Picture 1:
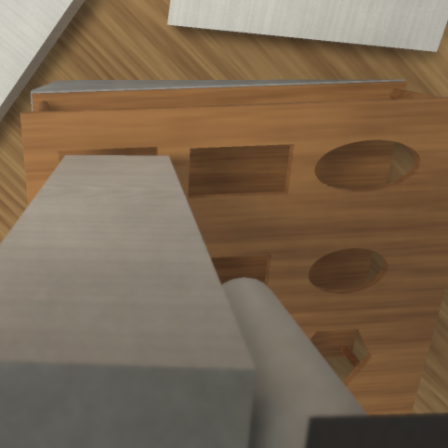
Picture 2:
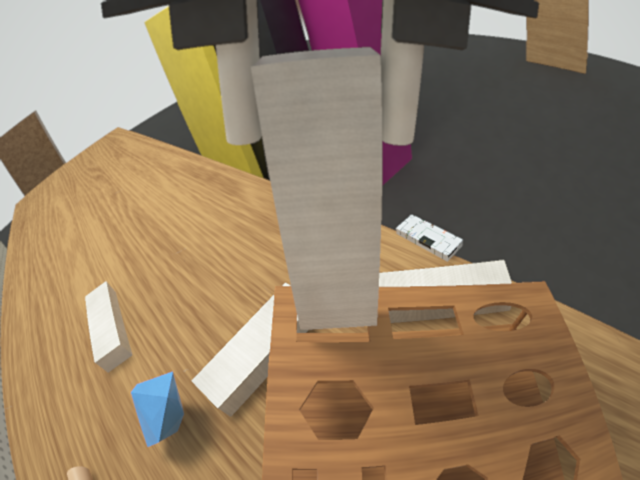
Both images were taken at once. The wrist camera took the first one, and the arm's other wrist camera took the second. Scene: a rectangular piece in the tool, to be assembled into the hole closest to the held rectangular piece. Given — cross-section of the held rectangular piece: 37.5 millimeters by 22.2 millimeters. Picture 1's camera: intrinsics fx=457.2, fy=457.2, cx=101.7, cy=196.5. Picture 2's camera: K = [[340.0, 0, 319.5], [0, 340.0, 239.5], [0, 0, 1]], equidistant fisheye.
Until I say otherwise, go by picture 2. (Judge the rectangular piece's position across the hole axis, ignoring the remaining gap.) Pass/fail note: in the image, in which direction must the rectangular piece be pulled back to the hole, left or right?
Left
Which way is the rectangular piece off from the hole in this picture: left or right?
right
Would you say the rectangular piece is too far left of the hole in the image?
No
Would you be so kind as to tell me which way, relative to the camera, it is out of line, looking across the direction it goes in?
Away from the camera
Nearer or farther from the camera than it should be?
farther
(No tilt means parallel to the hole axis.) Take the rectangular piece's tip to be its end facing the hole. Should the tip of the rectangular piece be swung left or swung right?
It should be swung left.
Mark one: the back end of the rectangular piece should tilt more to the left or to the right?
right
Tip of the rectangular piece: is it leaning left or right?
Right.
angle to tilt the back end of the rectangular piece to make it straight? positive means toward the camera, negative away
+3°
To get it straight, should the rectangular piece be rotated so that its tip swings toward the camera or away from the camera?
Away from the camera
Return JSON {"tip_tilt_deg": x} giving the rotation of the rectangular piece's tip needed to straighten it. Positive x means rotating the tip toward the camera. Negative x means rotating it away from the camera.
{"tip_tilt_deg": -3}
